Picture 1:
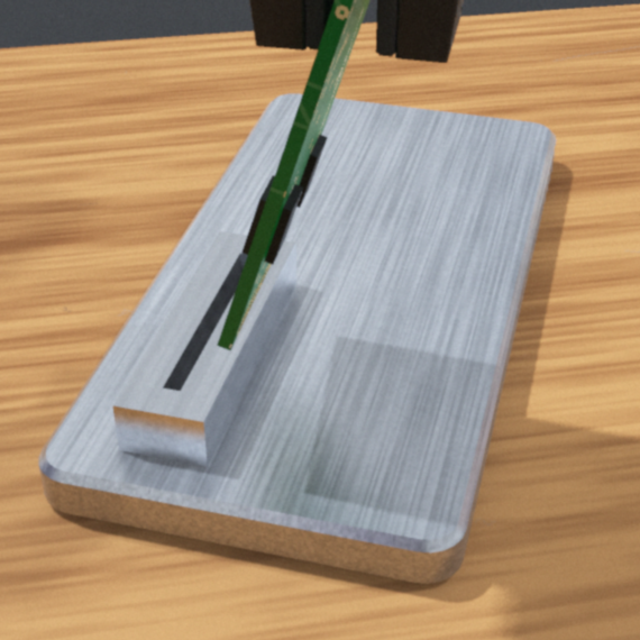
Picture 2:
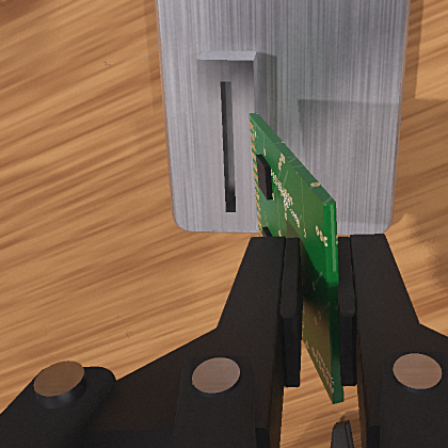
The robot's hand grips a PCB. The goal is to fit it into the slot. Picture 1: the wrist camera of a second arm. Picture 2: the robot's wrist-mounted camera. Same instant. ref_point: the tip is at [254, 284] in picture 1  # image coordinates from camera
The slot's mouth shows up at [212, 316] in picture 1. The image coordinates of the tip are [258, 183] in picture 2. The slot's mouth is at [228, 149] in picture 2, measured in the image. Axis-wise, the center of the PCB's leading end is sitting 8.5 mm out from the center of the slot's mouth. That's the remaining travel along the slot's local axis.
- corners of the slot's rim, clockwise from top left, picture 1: [240, 252], [255, 255], [180, 391], [162, 388]
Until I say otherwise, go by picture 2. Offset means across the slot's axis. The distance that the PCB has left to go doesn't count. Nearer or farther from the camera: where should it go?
nearer
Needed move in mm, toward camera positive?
1 mm
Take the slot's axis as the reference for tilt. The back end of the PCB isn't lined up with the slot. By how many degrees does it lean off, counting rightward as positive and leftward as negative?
+14.8°
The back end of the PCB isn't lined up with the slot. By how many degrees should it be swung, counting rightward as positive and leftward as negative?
-14.8°
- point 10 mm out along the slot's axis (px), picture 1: [207, 250]
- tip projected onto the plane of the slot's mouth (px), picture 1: [257, 341]
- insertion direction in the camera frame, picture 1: [-0.01, 0.79, 0.61]
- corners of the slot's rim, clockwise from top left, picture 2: [220, 81], [231, 81], [236, 212], [225, 212]
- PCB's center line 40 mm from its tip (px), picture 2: [319, 283]
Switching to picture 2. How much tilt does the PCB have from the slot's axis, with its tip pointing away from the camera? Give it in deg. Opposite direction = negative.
10.8
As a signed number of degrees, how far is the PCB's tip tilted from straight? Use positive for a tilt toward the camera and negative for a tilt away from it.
-10.8°
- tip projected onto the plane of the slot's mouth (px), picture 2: [262, 165]
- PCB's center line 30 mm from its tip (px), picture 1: [334, 57]
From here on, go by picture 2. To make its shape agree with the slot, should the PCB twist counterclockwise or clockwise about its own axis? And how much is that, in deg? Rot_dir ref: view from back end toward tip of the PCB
clockwise, 3.1°
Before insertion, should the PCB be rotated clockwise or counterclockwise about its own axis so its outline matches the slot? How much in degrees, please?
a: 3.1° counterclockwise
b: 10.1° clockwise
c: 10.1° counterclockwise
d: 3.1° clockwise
d
